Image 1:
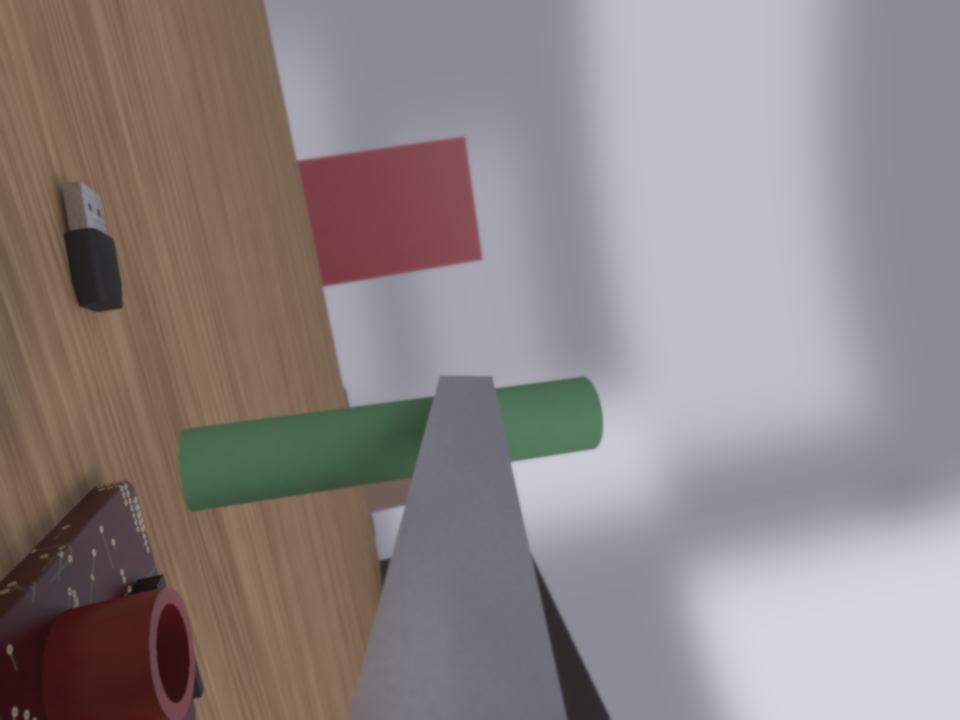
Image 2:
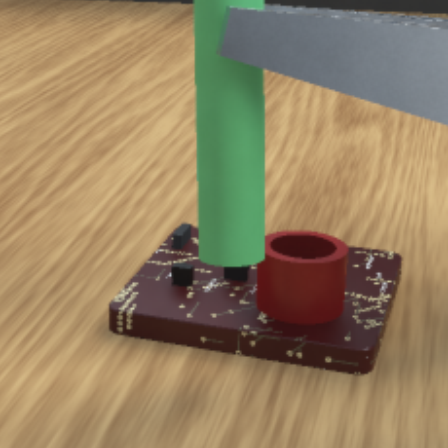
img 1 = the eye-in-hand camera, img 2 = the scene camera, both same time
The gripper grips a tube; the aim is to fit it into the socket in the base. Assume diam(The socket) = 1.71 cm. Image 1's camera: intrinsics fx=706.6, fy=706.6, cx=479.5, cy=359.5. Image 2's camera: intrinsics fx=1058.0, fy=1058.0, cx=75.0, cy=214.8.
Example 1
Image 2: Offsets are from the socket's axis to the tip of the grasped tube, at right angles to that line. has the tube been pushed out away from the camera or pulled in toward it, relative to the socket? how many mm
pulled in toward the camera, 26.7 mm
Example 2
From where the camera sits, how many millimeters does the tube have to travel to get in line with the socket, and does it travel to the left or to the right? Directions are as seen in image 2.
17.4 mm, to the right
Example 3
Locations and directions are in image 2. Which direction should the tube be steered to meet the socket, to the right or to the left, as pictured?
It should be steered to the right.
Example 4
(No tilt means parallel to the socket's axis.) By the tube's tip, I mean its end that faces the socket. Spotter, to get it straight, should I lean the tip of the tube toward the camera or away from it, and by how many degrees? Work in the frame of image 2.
Away from the camera, 5.3°
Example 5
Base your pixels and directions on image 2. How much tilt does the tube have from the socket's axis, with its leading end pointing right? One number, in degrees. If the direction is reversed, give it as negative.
3.0
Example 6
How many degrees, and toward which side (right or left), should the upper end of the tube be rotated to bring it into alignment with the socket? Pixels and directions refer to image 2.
3.0° to the right
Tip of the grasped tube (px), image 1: (188, 469)
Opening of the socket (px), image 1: (173, 652)
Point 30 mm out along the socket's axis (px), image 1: (339, 614)
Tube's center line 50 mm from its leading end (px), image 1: (447, 432)
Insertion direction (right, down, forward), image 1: [-0.97, 0.18, -0.13]
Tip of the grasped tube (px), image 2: (231, 256)
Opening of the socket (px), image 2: (303, 246)
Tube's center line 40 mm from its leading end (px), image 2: (229, 90)
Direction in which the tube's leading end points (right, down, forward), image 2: [0.05, 0.97, 0.25]
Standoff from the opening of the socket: 6.8 mm
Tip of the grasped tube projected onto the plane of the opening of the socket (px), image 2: (230, 283)
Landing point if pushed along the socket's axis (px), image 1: (150, 477)
